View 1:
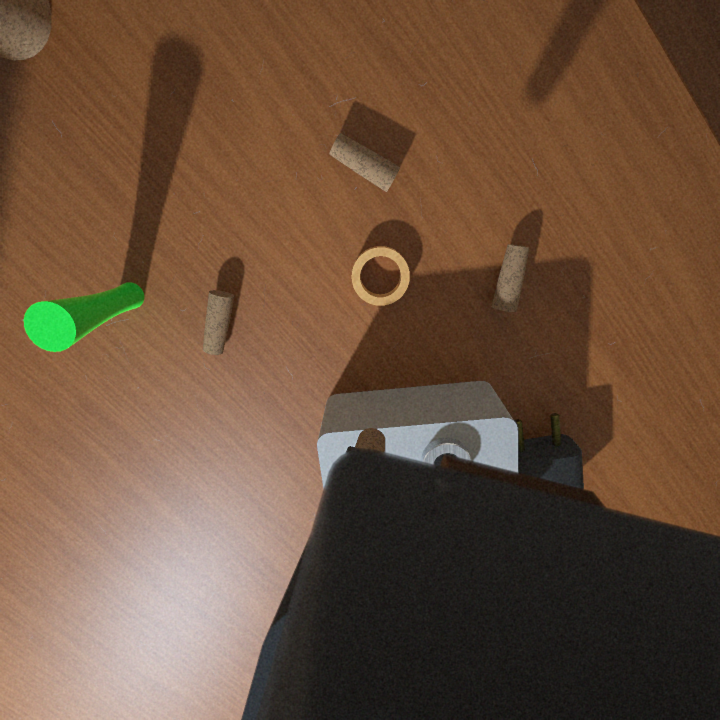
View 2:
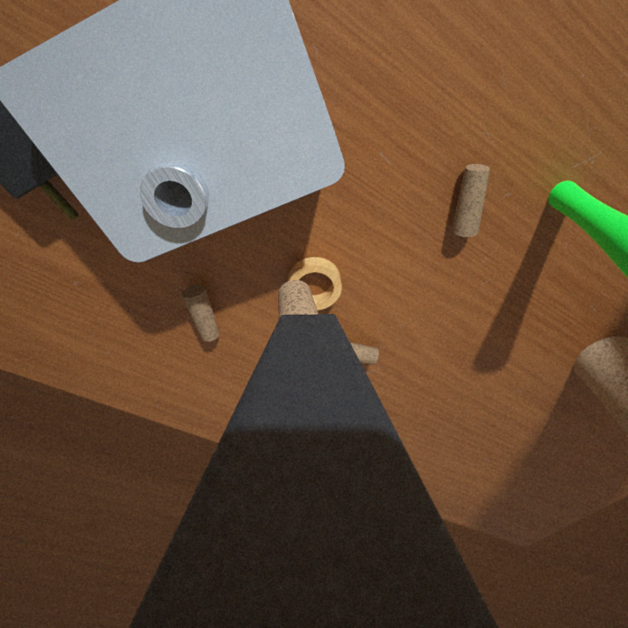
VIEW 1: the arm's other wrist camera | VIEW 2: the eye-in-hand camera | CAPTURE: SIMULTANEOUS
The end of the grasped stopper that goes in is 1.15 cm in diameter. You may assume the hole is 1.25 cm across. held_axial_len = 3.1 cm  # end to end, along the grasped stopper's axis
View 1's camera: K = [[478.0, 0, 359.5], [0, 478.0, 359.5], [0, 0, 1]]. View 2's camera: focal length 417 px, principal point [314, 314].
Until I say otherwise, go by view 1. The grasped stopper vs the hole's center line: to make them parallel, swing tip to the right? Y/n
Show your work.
Tip at [371, 440]
10 mm back along its center line: [369, 454]
If it were straight, that would be at [371, 454]
The difference has a component of 2.8 px to the left
At about 2.89 px/mm, that's 2.8 / 2.89 = 1.0 mm
Its rear end leans asin(1.0 / 10) = 6° that way, so its tip points to the right
So: no
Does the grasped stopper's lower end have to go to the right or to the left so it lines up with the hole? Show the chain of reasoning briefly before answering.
Tip at [371, 440], hole at [447, 465]
Gap along the axis ≈ 31.7 mm
Pushed straight in, it lands at [371, 405]
Its miss has a component of 64.6 px to the left
Scale that way ≈ 2.3 px/mm
Offset = 64.6 / 2.3 = 28.1 mm
So: right
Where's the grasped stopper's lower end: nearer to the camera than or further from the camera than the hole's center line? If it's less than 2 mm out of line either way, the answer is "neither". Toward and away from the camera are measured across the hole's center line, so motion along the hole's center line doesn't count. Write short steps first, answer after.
View 1: tip at [371, 440], hole at [447, 465]
View 2: tip at [294, 294], hole at [173, 199]
Let g be the gap along the axis, d the offset away from view 1's camera, and s the offset to the right in view 1
s ≈ -28.1 mm
In view 1 it looks -15.2 mm out along the axis: 0.53 g + 0.84 d + 0.1 s = -15.2
In view 2 it looks 4.7 mm out along the axis: 0.44 g - 0.39 d + 0.81 s = 4.7
Solving: g = 31.6 mm, d = -34.7 mm
So: nearer
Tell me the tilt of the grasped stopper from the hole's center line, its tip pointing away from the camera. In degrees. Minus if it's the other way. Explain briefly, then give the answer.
Tip at [371, 440]
10 mm back along its center line: [369, 454]
If it were straight, that would be at [371, 454]
The difference has a component of 0.0 px nearer to the camera
At about 2.59 px/mm, that's 0.0 / 2.59 = 0.0 mm
Its rear end leans asin(0.0 / 10) = 0° that way
So: 0
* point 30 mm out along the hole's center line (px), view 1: [459, 506]
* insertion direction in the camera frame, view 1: [0.02, -0.31, 0.95]
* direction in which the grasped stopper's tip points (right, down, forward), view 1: [0.12, -0.33, 0.94]
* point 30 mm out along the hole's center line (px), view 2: [148, 239]
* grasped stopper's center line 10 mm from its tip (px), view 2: [297, 312]
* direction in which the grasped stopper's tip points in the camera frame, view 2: [-0.13, -0.56, 0.82]
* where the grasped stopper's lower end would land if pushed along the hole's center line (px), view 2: [294, 245]
